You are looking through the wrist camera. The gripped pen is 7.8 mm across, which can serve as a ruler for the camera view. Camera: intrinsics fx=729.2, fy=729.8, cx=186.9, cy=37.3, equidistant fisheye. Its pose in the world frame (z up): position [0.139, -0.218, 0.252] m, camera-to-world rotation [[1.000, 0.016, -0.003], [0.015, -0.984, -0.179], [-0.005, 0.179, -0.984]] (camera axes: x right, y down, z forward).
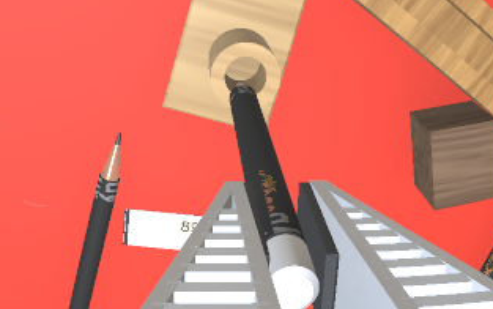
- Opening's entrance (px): [245, 77]
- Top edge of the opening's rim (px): [245, 56]
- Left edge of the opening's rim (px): [224, 77]
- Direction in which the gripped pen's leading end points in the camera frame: [0.00, -0.18, 0.98]

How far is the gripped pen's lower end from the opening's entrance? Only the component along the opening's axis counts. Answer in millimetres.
Unclear from nearly end-on: roughly 3 to 26 mm. A side view would help.
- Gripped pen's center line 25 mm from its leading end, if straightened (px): [244, 105]
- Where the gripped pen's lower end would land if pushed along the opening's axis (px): [237, 78]

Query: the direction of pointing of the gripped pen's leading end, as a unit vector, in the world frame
[0.00, 0.00, -1.00]

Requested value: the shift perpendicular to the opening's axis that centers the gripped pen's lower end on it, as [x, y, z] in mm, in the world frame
[2.5, 0.4, 0.0]

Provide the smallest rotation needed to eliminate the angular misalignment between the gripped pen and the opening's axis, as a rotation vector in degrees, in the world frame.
[0, 0, 0]

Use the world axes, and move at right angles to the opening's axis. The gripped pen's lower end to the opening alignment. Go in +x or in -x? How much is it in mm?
2.5 mm +x

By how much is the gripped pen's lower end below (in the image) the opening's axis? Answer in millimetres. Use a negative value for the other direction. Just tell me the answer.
+0.4
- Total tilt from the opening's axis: 0.0°
